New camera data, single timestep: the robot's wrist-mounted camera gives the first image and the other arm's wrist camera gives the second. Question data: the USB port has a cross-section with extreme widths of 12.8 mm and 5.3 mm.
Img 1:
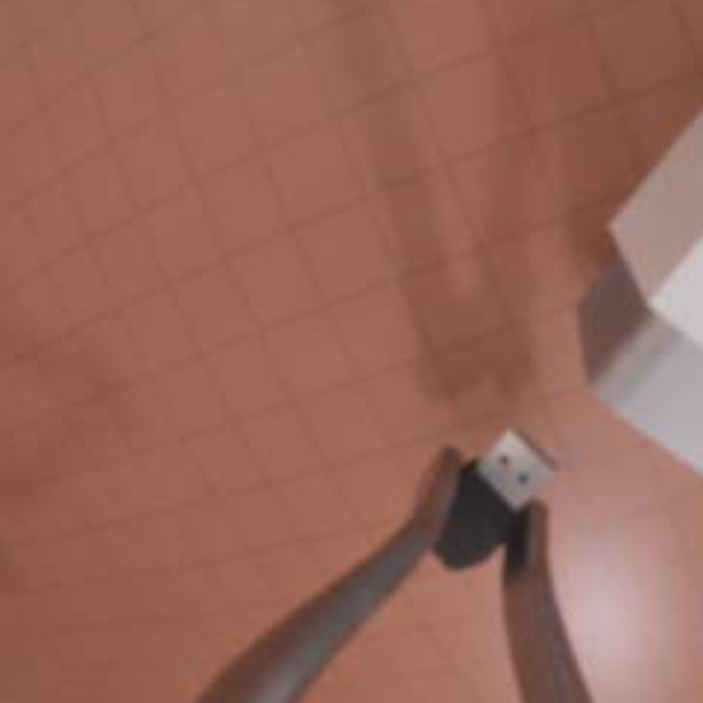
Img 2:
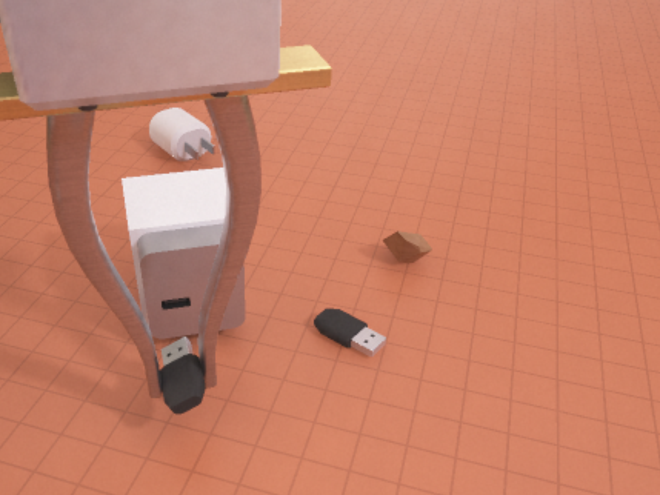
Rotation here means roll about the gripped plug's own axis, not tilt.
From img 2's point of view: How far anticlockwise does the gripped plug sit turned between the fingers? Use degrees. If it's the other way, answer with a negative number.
+26
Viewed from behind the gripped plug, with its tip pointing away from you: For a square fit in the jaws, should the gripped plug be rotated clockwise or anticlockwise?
Clockwise
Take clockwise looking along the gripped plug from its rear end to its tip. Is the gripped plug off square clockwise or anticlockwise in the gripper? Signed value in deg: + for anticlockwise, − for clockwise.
+26
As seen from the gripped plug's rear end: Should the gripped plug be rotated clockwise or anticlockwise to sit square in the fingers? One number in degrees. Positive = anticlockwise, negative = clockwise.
-26
